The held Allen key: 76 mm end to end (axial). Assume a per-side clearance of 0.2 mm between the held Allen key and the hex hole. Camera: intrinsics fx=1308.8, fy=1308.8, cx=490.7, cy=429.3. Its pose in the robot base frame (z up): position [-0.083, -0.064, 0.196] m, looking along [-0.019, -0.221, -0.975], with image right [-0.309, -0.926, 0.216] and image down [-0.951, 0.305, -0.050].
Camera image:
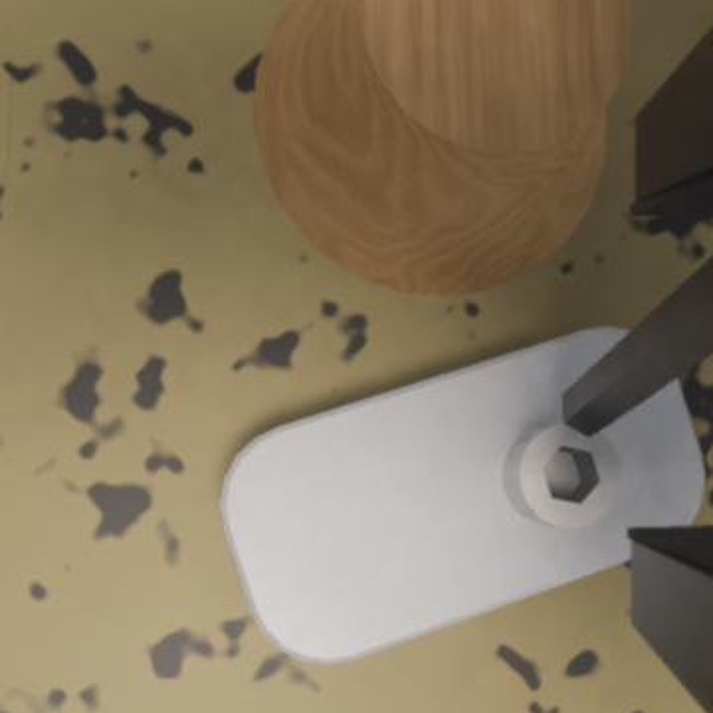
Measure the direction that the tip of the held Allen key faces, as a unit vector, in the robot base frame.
[-0.13, -0.01, -0.99]
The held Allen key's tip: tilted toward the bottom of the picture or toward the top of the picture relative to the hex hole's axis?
Down
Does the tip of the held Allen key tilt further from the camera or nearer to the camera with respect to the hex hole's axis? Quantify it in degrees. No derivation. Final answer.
Further, 2 degrees
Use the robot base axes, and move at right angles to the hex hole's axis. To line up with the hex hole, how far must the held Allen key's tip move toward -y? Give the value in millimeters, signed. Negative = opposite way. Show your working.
Move toward the bottom of the picture ≈ 8.5 mm, along [-0.99, 0.17, 0.00]
Move further from the camera ≈ -2.8 mm, along [-0.17, -0.99, 0.00]
y: 8.5 × 0.17 + -2.8 × -0.99 = 4.2 mm
Answer: -4.2
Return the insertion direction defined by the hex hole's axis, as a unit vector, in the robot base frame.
[0.00, 0.00, -1.00]
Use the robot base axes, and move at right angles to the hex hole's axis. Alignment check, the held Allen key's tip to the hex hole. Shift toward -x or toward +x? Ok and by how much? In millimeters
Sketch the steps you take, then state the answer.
Move toward the bottom of the picture ≈ 8.5 mm, along [-0.99, 0.17, 0.00]
Move further from the camera ≈ -2.8 mm, along [-0.17, -0.99, 0.00]
x: 8.5 × -0.99 + -2.8 × -0.17 = -7.9 mm
Answer: -x, 7.9 mm
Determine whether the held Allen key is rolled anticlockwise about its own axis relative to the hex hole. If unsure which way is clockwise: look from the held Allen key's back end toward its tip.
No
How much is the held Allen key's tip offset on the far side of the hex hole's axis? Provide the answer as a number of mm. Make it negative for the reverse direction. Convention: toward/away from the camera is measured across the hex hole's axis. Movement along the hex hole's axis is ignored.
2.8
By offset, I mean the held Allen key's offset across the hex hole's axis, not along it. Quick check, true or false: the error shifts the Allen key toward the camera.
False
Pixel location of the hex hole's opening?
[571, 474]
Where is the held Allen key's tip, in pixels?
[586, 409]
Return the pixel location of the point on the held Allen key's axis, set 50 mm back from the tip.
[705, 314]
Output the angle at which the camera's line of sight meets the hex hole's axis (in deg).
16 degrees
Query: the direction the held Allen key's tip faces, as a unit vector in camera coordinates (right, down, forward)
[-0.16, 0.17, 0.97]
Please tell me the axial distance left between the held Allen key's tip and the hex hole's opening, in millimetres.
2.4 mm
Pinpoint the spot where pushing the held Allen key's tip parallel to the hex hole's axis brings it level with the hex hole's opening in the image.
[581, 410]
